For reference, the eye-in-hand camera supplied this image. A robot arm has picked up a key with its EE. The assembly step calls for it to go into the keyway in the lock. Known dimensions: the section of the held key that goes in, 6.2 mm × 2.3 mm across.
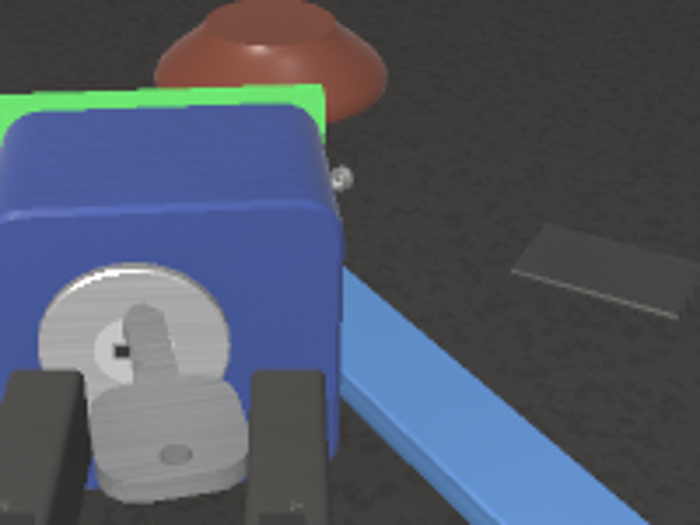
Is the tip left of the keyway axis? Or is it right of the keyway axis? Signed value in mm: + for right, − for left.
0
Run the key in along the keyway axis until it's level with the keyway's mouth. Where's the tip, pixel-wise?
x=139, y=284
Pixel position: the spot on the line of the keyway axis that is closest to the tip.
x=133, y=378
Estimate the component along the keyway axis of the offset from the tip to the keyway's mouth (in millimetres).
7
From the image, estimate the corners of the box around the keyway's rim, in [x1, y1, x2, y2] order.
[112, 343, 156, 358]
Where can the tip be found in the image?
x=138, y=310
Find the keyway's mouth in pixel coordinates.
x=134, y=351
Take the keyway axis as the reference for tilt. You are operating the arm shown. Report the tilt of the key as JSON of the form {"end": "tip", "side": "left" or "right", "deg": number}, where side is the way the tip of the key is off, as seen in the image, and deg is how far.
{"end": "tip", "side": "left", "deg": 9}
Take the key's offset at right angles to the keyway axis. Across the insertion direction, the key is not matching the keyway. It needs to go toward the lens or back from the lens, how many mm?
Back from the lens, 12 mm.
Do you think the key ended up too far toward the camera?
Yes
